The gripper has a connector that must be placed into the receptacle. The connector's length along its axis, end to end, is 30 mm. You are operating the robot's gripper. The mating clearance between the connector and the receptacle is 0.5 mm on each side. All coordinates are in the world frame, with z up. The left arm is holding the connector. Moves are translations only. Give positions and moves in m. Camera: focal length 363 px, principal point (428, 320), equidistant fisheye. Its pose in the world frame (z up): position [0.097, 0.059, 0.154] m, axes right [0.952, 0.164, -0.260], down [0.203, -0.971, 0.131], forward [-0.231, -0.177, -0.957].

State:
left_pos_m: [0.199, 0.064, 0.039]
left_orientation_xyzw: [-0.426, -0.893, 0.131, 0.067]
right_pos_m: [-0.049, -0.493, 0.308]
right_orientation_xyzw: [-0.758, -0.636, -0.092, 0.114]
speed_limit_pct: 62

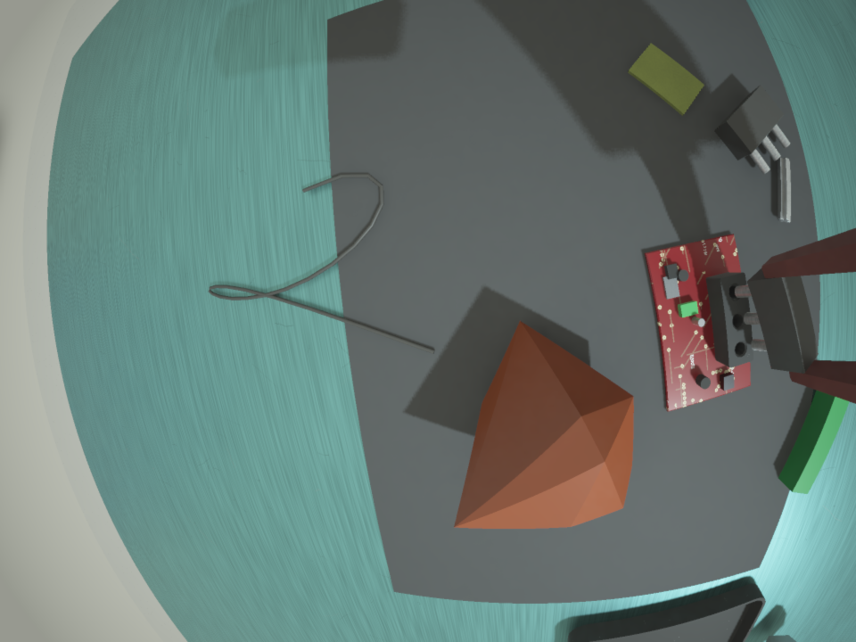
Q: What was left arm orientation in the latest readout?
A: [-0.426, -0.893, 0.131, 0.067]

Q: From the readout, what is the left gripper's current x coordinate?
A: 0.199

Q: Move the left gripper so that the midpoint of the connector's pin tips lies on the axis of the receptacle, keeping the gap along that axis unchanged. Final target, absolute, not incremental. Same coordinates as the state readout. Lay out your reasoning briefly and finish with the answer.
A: Now at [0.199, 0.064, 0.039]
Move by [-0.003, -0.002, 0.000]
x: 0.199 - 0.003 = 0.196
y: 0.064 - 0.002 = 0.062
z: 0.039 + 0.000 = 0.039
Answer: [0.196, 0.062, 0.039]
